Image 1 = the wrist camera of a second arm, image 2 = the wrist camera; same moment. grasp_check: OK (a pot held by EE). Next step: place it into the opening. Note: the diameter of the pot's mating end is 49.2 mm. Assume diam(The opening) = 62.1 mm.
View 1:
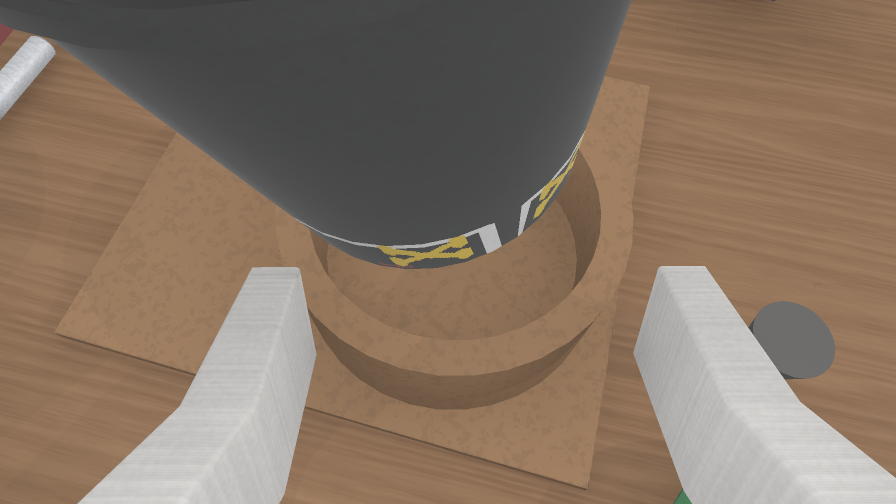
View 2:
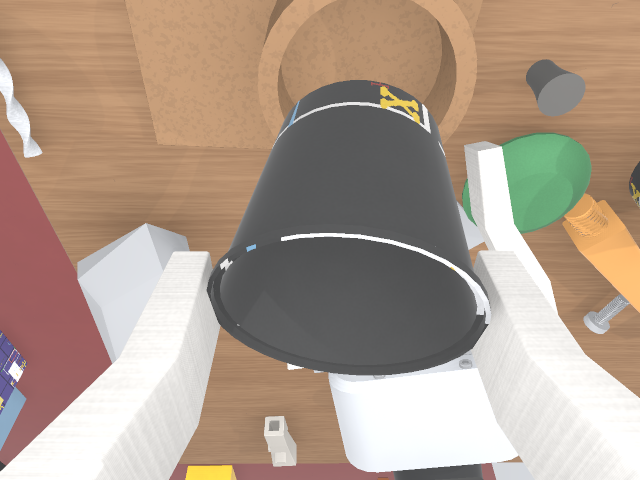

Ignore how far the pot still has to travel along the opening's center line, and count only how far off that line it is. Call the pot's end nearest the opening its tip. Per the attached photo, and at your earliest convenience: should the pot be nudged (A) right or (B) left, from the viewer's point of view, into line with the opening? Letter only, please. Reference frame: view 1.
A

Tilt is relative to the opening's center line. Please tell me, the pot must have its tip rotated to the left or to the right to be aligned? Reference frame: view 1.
To the left.

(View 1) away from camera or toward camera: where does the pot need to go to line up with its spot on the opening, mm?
away from camera, 4.6 mm

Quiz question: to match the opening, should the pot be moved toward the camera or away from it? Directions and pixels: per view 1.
Away from it

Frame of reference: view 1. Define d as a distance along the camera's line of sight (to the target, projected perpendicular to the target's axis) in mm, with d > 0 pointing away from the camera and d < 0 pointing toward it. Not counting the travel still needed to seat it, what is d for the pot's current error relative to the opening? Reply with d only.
-4.6

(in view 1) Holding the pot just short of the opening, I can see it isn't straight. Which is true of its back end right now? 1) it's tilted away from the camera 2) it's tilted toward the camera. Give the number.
2

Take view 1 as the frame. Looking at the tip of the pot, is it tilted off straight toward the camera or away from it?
Away
